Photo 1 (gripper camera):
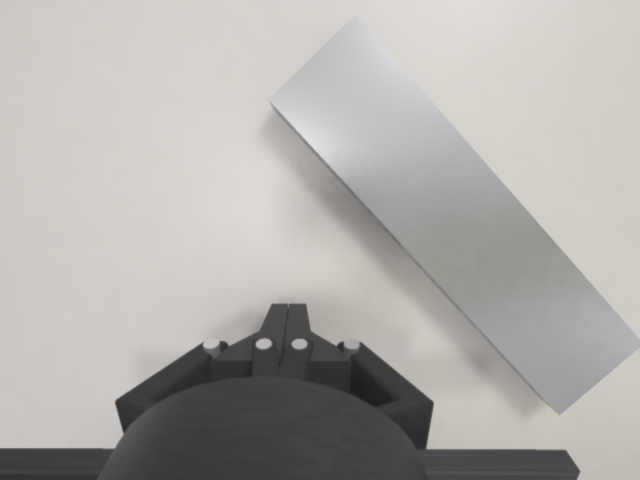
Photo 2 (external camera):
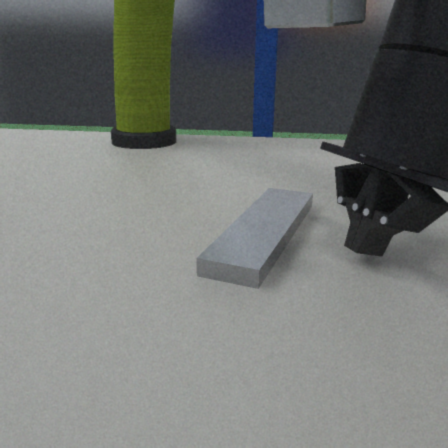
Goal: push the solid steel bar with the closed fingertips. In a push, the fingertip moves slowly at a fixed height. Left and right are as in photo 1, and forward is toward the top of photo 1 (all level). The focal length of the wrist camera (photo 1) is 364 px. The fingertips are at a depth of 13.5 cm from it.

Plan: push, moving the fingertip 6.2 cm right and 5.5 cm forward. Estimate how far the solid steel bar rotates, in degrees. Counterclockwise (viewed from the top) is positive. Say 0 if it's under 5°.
-30

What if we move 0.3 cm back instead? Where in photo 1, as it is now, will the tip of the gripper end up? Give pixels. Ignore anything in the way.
(289, 339)
